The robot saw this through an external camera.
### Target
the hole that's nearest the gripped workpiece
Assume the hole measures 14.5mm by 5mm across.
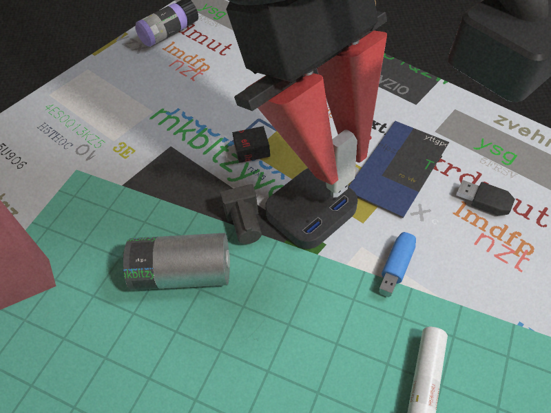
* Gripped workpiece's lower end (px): (340, 191)
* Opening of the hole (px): (339, 203)
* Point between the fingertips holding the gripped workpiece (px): (341, 168)
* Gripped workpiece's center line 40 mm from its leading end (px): (341, 149)
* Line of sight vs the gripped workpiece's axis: 39.0°
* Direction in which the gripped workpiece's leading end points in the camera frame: [0.08, 0.60, 0.79]
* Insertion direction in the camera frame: [0.05, 0.58, 0.81]
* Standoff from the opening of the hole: 14.7 mm
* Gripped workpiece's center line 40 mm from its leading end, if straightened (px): (344, 150)
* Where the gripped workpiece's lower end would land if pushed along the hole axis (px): (339, 204)
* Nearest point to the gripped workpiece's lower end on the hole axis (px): (341, 190)
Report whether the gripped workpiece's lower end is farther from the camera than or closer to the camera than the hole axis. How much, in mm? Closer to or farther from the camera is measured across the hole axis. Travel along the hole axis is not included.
Closer, 0.6 mm
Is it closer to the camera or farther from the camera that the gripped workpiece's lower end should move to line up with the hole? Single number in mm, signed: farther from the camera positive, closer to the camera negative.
0.6
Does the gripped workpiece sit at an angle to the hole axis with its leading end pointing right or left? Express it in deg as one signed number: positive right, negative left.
2.2
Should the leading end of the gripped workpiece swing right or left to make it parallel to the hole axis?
Left
